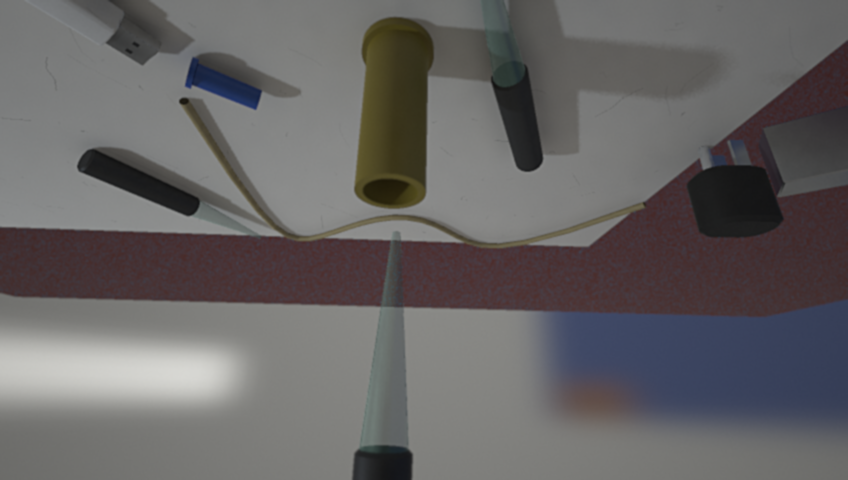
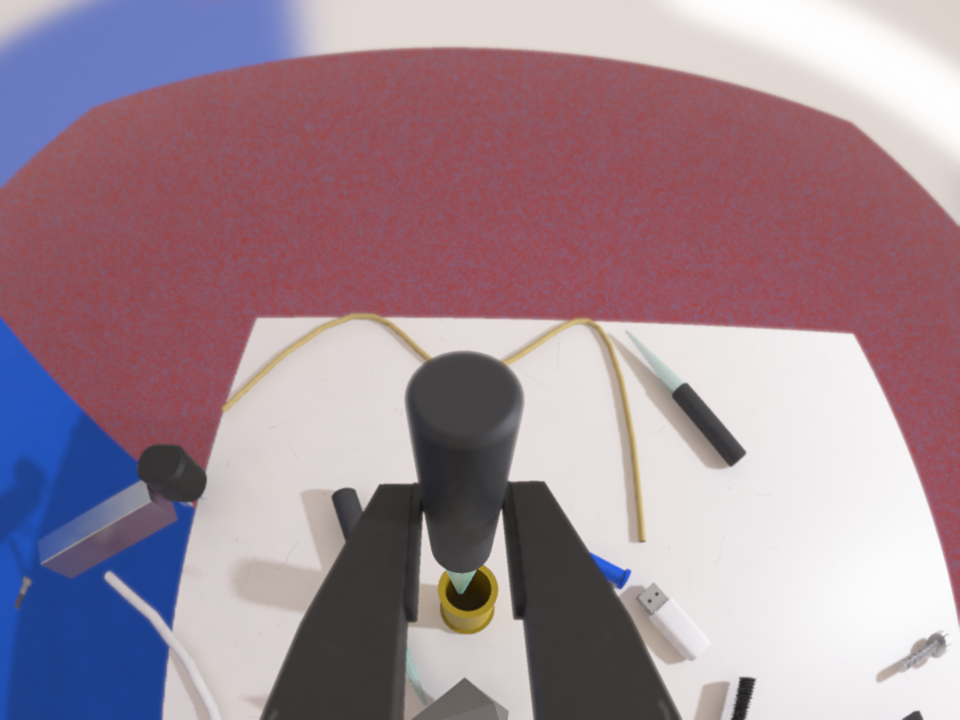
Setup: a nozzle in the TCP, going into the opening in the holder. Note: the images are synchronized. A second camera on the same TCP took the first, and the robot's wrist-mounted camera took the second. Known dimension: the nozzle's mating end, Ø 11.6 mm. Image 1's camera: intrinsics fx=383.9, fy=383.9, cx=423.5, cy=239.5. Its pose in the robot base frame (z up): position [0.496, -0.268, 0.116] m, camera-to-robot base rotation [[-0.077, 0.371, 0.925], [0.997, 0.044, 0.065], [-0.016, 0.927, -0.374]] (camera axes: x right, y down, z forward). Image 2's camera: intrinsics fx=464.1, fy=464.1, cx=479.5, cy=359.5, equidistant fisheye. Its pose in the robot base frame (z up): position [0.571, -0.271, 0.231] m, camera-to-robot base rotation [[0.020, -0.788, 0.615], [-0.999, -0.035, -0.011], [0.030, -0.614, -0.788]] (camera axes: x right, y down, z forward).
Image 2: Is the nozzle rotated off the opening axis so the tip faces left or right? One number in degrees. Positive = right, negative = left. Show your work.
Tip at (460, 590)
50 mm back along its center line: (461, 550)
If it were straight, that would be at (458, 556)
The difference has a component of 2.4 px right
At about 4.29 px/mm, that's 2.4 / 4.29 = 0.6 mm
Its back end leans asin(0.6 / 50) = 1° that way, so its tip points left
So: -1
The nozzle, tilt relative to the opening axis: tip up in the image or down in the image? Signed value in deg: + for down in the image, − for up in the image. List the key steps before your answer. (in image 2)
Tip at (460, 590)
50 mm back along its center line: (461, 550)
If it were straight, that would be at (458, 556)
The difference has a component of 5.3 px up in the image
At about 4.05 px/mm, that's 5.3 / 4.05 = 1.3 mm
Its back end leans asin(1.3 / 50) = 1° that way, so its tip points down in the image
So: 1
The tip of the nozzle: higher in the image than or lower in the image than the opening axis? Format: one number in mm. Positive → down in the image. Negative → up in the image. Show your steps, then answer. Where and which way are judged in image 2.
Tip at (460, 590), opening at (468, 589)
Gap along the axis ≈ 14.4 mm
Pushed straight in, it lands at (460, 596)
Its miss has a component of 7.8 px down in the image
Scale that way ≈ 2.62 px/mm
Offset = 7.8 / 2.62 = 3.0 mm
So: 3.0
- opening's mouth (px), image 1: (390, 192)
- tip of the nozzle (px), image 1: (396, 232)
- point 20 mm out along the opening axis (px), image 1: (386, 254)
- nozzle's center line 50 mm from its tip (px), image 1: (385, 426)
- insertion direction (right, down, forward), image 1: [0.02, -0.93, 0.37]
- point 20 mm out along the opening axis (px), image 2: (468, 579)
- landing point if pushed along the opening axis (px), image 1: (398, 188)
